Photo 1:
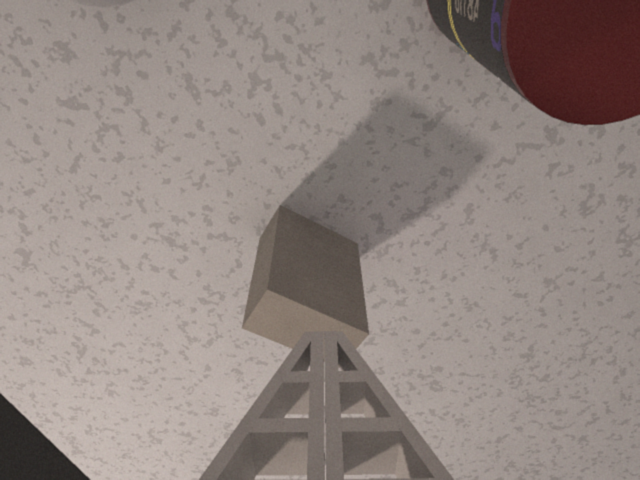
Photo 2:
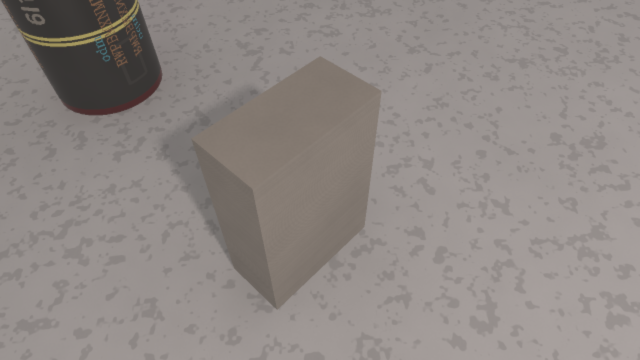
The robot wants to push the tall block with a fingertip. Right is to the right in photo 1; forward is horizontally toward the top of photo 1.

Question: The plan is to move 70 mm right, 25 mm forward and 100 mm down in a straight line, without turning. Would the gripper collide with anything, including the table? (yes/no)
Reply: no
